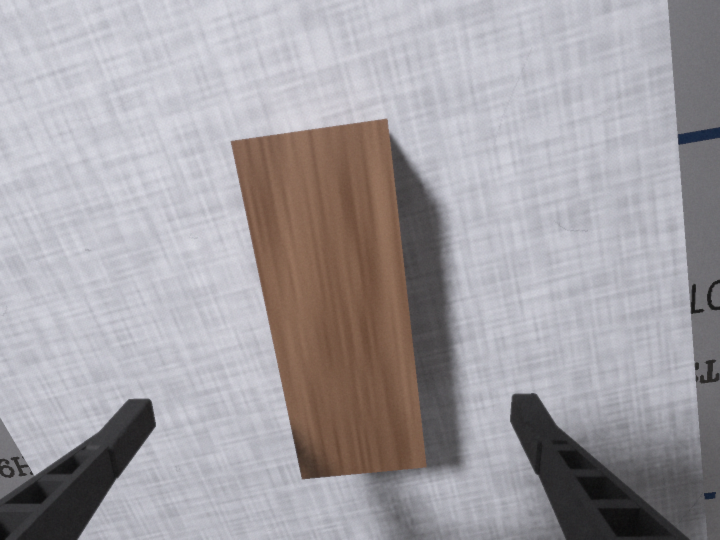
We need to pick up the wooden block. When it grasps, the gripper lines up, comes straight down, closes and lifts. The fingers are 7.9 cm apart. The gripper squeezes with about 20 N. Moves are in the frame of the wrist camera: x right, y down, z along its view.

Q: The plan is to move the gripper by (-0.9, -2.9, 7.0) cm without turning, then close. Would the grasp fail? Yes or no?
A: No

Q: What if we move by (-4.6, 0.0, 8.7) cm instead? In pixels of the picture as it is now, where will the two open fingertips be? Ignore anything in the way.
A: (140, 346) and (329, 343)
